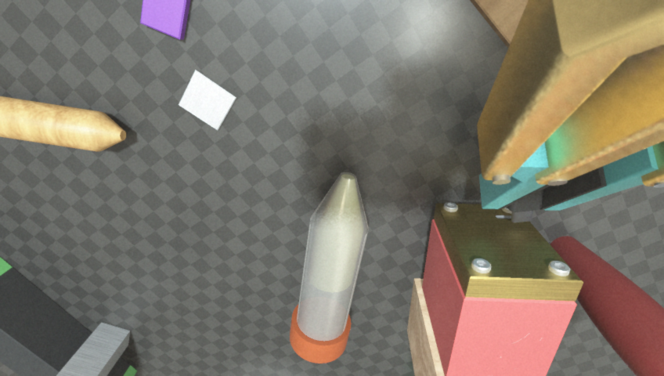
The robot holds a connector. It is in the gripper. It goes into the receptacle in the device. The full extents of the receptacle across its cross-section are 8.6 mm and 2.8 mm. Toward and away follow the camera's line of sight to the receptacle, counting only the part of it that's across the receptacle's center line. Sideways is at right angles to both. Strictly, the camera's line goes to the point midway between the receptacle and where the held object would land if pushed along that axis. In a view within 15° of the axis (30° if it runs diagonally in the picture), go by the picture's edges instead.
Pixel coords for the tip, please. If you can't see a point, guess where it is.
(521, 220)
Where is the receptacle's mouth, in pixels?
(506, 217)
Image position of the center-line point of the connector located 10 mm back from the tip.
(523, 200)
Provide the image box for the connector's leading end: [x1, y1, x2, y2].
[511, 218, 531, 223]
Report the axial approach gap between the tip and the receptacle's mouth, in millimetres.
2.5
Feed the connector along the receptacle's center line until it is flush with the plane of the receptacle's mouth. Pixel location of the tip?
(519, 225)
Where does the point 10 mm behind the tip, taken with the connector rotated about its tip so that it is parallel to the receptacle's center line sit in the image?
(527, 200)
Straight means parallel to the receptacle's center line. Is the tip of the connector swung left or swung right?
It's swung right.
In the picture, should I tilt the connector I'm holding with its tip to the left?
Yes
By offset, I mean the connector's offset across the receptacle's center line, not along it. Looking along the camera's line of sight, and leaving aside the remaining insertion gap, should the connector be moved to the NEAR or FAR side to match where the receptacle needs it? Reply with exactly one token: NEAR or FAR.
FAR
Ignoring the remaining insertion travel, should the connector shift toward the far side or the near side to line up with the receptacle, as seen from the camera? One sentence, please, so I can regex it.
It should shift toward the far side.
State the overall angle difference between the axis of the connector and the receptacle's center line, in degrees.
9
